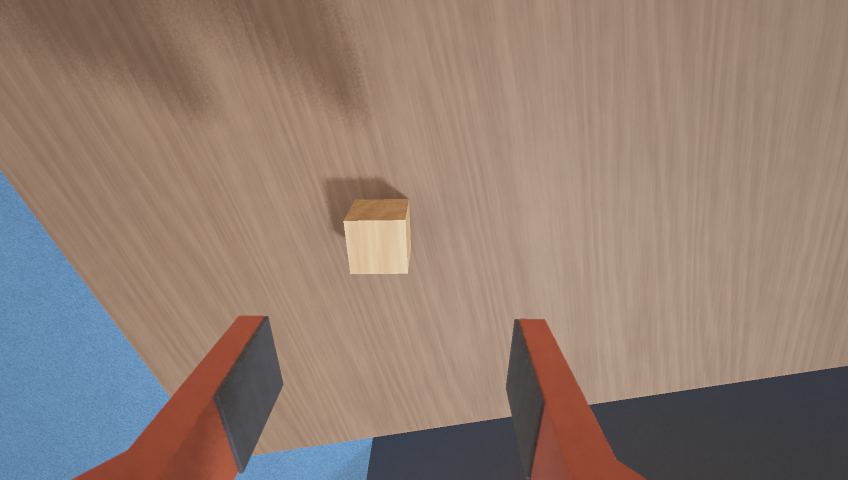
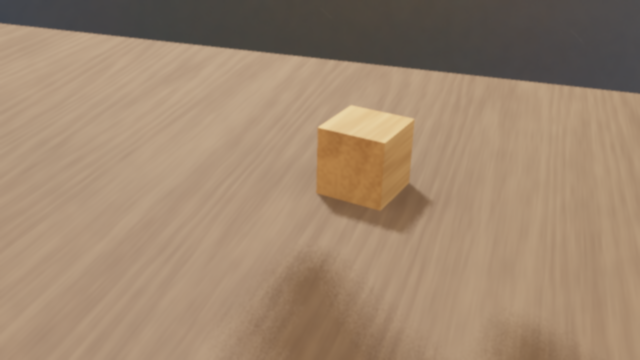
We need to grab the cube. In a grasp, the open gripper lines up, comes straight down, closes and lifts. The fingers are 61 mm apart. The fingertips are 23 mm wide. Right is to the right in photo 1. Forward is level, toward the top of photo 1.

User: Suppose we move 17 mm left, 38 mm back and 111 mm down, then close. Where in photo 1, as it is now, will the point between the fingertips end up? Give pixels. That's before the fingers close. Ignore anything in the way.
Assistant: [383, 265]

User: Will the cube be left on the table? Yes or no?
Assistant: No
